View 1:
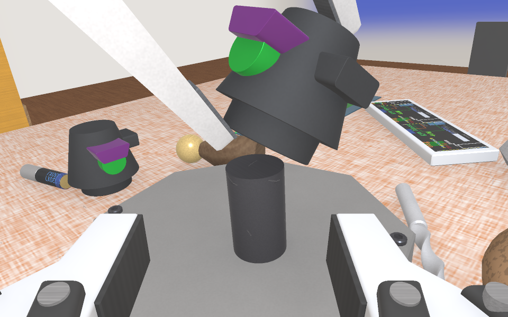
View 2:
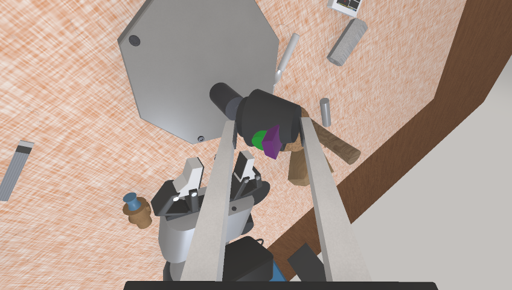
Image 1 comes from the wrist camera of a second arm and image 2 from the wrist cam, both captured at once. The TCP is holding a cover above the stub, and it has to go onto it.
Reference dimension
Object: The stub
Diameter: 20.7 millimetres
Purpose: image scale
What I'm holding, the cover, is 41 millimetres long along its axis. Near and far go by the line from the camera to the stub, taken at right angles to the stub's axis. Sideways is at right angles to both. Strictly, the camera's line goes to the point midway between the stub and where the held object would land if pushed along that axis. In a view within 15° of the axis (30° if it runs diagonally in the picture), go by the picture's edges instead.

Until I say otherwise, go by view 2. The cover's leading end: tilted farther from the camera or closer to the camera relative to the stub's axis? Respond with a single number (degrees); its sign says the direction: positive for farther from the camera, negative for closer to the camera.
-17
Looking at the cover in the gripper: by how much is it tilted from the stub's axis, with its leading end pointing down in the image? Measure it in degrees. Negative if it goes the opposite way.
30
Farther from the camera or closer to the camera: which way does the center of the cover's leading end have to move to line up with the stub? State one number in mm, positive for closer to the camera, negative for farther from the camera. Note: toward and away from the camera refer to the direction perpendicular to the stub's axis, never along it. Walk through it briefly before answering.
View 2: leading end at [245, 117], stub at [237, 109]
View 1: leading end at [264, 143], stub at [254, 165]
Let g be the gap along the axis, d the offset away from view 2's camera, and s the offset downward in view 2
s ≈ -0.1 mm
In view 2 it looks 9.2 mm out along the axis: 0.6 g + 0.8 d = 9.2
In view 1 it looks 7.2 mm out along the axis: 0.91 g - 0.25 d - 0.35 s = 7.2
Solving: g = 9.1 mm, d = 4.6 mm
Final answer: 4.6
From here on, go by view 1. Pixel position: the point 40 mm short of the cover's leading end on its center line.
[319, 33]
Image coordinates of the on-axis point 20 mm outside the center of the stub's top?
[251, 111]
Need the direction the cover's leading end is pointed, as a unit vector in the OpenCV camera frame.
[-0.44, 0.89, 0.10]
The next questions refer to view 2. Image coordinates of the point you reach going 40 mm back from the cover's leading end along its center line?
[294, 124]
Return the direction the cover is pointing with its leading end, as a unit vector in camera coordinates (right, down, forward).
[-0.90, -0.18, 0.40]
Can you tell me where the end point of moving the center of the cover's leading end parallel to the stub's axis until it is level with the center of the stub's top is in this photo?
[240, 112]
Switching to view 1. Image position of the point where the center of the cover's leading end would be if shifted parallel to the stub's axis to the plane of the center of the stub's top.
[265, 168]
